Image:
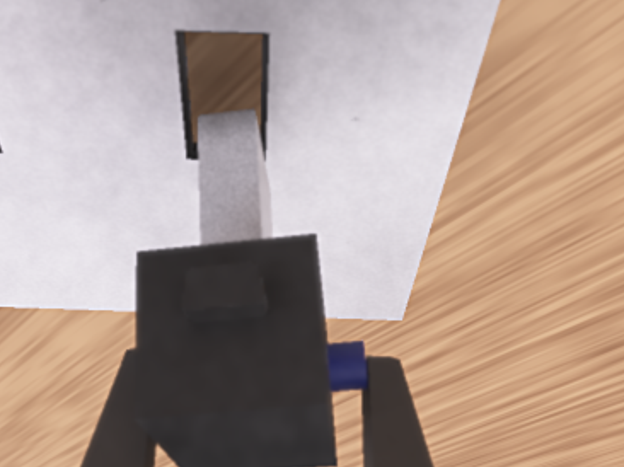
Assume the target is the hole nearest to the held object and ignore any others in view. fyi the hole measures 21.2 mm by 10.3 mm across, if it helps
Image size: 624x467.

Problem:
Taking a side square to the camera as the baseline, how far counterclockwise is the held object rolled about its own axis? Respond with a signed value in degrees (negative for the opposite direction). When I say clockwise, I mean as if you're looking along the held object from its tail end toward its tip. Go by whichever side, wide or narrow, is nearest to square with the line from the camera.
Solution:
7.0

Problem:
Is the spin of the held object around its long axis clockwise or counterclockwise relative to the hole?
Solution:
counterclockwise

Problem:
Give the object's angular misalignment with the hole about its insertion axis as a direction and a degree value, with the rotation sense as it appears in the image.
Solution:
anticlockwise 7.7 deg

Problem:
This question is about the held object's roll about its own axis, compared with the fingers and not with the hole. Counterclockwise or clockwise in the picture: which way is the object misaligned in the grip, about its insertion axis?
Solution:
counterclockwise

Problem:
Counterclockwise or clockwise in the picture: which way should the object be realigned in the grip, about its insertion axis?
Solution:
clockwise

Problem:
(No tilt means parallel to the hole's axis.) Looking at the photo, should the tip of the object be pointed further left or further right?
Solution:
It should be pointed further right.

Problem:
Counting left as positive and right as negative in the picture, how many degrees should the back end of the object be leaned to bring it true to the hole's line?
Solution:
5.1°

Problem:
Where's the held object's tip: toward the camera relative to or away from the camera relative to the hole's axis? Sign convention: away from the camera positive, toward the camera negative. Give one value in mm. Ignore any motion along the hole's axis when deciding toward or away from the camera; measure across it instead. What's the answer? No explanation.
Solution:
3.9

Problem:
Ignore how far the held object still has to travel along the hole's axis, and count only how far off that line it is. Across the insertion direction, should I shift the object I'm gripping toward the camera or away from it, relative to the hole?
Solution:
I should shift it toward the camera.

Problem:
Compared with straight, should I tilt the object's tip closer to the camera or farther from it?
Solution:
Farther from the camera.

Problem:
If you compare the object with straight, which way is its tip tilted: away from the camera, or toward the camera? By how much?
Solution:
Toward the camera, 8.5 degrees
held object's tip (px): [236, 151]
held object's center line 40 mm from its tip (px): [247, 420]
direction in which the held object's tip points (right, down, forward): [-0.04, -0.94, 0.35]
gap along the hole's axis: 5.5 mm
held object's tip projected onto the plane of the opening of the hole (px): [238, 123]
